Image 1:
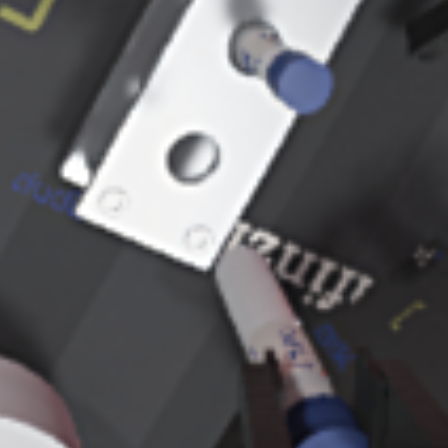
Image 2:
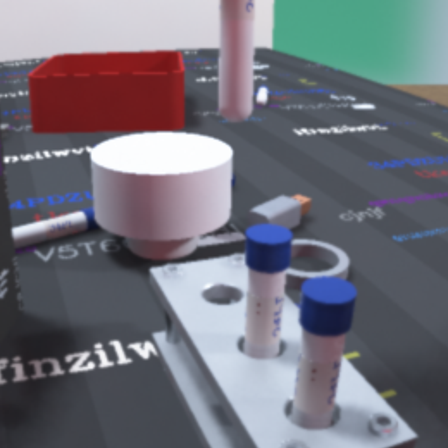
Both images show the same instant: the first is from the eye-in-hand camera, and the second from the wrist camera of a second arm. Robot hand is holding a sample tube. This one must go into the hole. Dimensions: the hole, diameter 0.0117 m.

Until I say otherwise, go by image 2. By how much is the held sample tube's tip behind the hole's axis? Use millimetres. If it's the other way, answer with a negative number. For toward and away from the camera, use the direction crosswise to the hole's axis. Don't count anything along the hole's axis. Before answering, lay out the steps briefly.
Image 2: tip at (235, 122), hole at (222, 293)
Image 1: tip at (236, 260), hole at (193, 159)
Let g be the gap along the axis, d the offset away from image 2's camera, and s the offset to the right in image 2
s ≈ 2.1 mm
In image 2 it looks 43.7 mm out along the axis: 0.87 g + 0.5 d = 43.7
In image 1 it looks -4.8 mm across the axis (right is positive): -1.0 d - 0.04 s = -4.8
Solving: g = 47.5 mm, d = 4.7 mm
So: 4.7

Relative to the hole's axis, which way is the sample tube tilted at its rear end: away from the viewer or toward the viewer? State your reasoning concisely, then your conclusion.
If it were straight, the sample tube would be seen about 76° from end-on
It's seen about 82° from end-on
Its rear end leans 82 - 76 = 6° away from the viewer, so its tip points toward the viewer
So: away

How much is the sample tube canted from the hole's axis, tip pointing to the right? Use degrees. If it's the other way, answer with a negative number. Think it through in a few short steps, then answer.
Tip at (235, 122)
30 mm back along its center line: (237, 5)
If it were straight, that would be at (238, 5)
The difference has a component of 0.9 px to the left
At about 4.05 px/mm, that's 0.9 / 4.05 = 0.2 mm
Its rear end leans asin(0.2 / 30) = 0° that way
So: 0
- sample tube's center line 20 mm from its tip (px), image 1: (265, 322)
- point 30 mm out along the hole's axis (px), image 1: (234, 211)
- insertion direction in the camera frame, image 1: [-0.27, -0.16, 0.95]
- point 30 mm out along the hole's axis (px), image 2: (225, 193)
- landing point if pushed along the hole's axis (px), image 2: (230, 285)
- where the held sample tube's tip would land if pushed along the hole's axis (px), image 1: (170, 166)
